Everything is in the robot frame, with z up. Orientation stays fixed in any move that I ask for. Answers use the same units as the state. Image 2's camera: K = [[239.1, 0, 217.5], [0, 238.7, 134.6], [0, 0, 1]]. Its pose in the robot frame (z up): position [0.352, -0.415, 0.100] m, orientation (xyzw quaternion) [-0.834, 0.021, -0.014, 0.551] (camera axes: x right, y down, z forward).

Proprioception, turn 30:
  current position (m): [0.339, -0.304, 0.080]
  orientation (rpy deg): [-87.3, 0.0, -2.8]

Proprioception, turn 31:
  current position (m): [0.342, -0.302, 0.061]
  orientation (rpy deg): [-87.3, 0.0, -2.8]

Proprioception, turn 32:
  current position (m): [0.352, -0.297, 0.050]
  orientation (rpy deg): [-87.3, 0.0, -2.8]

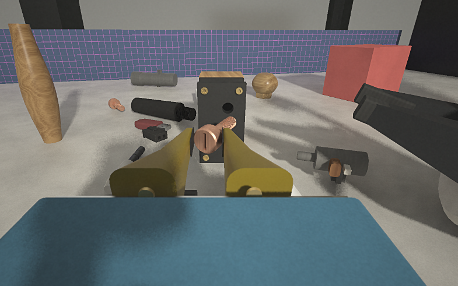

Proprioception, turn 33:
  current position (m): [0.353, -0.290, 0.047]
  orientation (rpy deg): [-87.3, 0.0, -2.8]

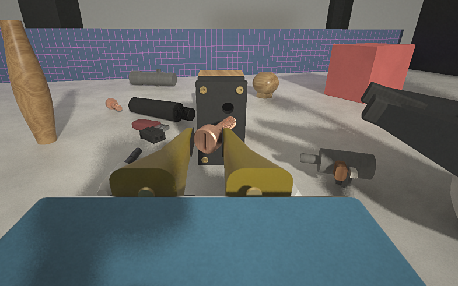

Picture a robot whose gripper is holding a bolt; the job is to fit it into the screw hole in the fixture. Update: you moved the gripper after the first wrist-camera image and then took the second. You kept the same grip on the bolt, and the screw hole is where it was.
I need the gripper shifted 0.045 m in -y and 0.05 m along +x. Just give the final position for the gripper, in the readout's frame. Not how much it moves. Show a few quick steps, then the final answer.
Now at [0.353, -0.290, 0.047]
Move by [0.050, -0.045, 0.000]
x: 0.353 + 0.050 = 0.403
y: -0.290 - 0.045 = -0.335
z: 0.047 + 0.000 = 0.047
Answer: [0.403, -0.335, 0.047]
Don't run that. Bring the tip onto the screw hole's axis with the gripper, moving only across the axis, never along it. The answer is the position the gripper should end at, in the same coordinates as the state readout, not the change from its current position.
[0.351, -0.290, 0.051]
